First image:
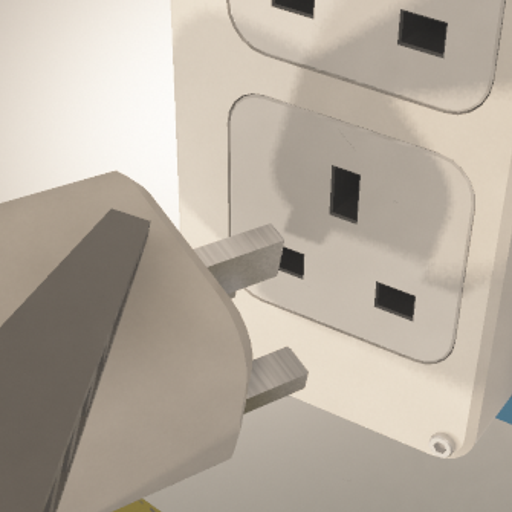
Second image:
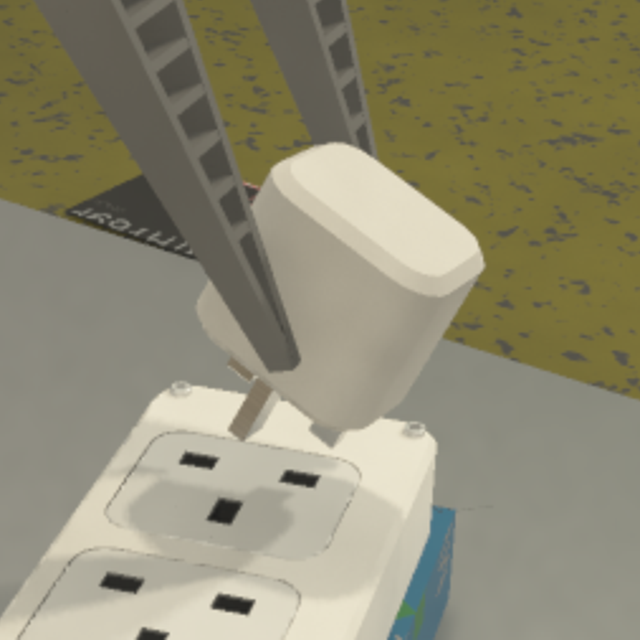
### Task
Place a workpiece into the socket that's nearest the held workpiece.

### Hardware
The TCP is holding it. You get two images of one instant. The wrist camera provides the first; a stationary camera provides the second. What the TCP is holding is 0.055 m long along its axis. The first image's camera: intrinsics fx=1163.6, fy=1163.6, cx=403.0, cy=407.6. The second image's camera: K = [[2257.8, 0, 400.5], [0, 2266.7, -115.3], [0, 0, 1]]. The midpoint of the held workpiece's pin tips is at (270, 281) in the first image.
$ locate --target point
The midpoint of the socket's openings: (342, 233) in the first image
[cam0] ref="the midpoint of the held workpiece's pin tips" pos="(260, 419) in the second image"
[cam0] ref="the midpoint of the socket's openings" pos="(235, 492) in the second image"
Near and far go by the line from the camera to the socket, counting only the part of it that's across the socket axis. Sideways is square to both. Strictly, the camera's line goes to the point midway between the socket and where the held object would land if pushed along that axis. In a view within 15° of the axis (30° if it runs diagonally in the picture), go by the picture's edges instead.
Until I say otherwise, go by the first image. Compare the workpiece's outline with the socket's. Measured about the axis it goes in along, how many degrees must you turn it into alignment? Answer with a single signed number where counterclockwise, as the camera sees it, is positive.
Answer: +14 degrees
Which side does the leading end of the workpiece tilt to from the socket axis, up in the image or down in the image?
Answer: down
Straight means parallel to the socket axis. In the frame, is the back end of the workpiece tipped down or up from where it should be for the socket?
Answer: up
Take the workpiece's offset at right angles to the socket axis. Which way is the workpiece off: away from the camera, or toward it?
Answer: away
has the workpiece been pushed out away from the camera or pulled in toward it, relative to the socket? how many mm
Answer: pushed out away from the camera, 4 mm
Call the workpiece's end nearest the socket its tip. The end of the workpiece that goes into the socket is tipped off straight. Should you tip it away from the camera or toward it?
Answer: away
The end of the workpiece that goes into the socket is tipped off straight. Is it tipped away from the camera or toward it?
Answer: toward
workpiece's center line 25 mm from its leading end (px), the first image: (130, 332)
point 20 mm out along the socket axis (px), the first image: (278, 289)
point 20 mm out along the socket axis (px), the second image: (240, 404)
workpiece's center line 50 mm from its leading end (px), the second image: (374, 225)
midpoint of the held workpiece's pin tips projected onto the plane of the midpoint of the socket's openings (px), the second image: (257, 490)
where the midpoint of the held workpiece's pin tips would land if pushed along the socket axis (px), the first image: (321, 237)
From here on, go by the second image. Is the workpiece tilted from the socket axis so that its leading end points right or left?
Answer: left
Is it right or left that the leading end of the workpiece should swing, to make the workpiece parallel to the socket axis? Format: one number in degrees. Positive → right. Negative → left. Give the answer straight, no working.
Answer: 24
